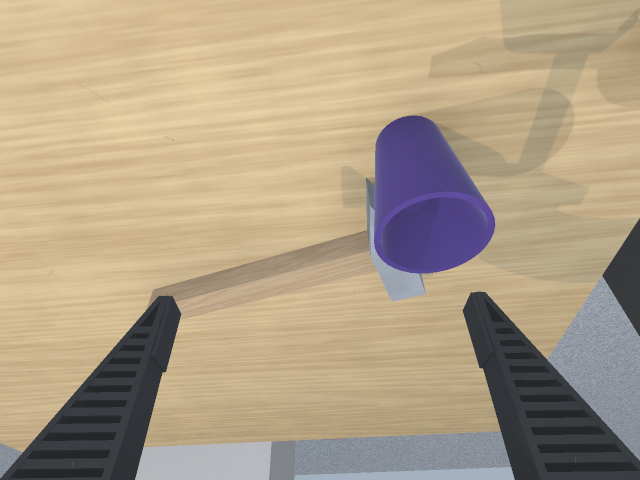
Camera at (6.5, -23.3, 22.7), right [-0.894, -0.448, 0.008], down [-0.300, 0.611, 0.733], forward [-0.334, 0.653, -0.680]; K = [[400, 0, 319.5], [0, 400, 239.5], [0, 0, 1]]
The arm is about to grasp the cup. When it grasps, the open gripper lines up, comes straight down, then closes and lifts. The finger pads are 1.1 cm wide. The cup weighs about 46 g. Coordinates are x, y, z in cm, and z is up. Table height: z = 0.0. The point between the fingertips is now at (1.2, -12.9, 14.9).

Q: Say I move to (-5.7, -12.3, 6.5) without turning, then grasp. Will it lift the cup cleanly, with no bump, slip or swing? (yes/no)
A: yes

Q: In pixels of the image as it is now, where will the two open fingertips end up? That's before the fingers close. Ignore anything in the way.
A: (336, 213) and (515, 210)

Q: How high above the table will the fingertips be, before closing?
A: 6.5 cm
